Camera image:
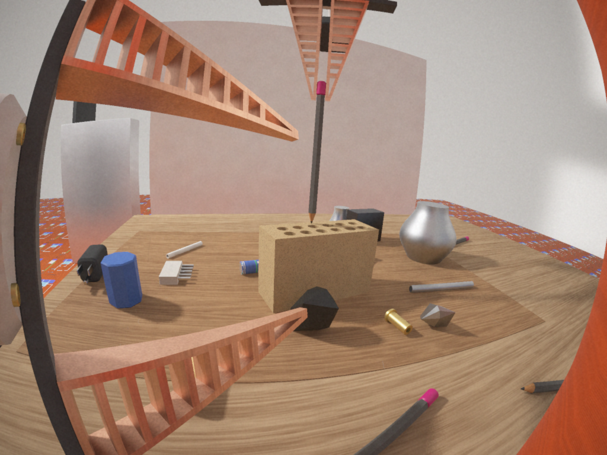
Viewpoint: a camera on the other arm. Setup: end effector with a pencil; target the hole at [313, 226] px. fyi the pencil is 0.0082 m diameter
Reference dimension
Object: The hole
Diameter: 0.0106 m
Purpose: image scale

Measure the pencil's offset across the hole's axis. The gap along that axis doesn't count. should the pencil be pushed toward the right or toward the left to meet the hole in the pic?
toward the right
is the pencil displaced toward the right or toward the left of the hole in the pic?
toward the left
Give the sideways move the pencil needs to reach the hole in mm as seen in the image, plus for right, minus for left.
+2.3 mm
